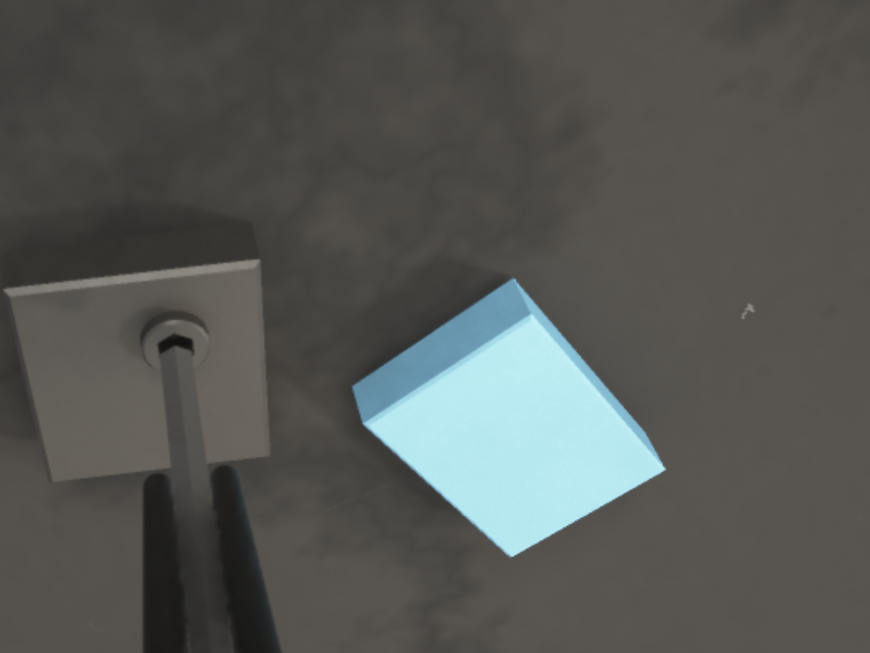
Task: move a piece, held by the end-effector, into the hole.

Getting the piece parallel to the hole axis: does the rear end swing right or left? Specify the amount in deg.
0°
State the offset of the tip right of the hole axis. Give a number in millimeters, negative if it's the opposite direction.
-0.1
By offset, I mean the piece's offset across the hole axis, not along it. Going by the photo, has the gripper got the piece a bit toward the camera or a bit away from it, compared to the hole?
A bit toward the camera, 4.2 mm.
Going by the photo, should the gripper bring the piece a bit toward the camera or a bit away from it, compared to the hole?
A bit away from the camera, 4.2 mm.
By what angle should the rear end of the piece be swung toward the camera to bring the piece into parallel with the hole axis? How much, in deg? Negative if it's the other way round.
0
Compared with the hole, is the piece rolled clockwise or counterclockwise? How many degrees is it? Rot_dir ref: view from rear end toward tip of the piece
0°
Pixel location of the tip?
[176, 358]
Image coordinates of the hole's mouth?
[176, 349]
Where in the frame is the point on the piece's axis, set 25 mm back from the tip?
[190, 480]
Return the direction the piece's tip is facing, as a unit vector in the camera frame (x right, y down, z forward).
[-0.10, -0.66, 0.74]
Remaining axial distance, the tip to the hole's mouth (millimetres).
7.4 mm
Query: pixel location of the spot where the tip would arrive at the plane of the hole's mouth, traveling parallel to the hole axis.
[172, 327]
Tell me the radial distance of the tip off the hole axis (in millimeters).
4.2
